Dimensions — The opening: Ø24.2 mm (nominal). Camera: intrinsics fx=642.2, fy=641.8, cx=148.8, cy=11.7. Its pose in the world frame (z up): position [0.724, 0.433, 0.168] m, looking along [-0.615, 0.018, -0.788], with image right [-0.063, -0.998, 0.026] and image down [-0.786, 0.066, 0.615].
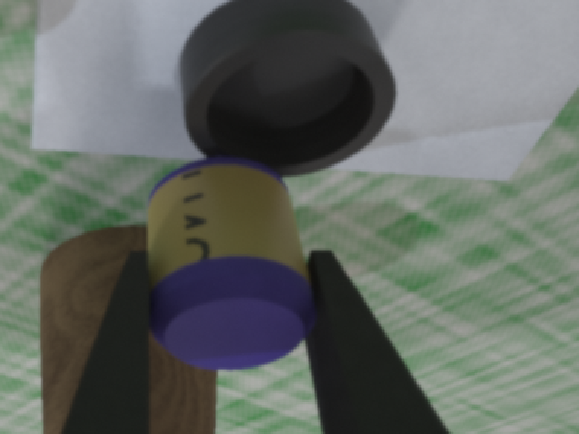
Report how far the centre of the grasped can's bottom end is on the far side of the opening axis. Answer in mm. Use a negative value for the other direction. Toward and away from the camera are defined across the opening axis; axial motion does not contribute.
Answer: 16
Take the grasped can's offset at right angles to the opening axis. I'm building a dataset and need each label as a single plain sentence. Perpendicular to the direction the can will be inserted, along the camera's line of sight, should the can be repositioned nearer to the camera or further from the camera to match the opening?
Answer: It should be repositioned nearer to the camera.
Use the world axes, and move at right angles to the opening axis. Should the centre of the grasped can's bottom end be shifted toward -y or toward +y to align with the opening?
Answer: -y
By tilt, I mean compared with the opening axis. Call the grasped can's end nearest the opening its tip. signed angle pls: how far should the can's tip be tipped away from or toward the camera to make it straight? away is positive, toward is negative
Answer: -2°
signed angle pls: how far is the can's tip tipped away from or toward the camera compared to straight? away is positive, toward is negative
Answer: +2°
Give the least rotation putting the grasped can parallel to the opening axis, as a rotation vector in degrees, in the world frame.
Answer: [1, -2, 0]
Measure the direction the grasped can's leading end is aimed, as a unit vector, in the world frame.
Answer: [-0.04, -0.02, -1.00]
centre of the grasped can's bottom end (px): (217, 195)
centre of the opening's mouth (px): (289, 113)
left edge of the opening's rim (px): (207, 127)
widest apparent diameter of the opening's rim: 170 px
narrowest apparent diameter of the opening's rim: 113 px
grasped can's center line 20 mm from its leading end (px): (231, 315)
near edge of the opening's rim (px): (282, 52)
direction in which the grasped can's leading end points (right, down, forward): [-0.01, -0.59, 0.81]
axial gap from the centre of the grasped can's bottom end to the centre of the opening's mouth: 1 mm
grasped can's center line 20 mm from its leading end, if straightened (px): (233, 318)
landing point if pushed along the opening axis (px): (217, 192)
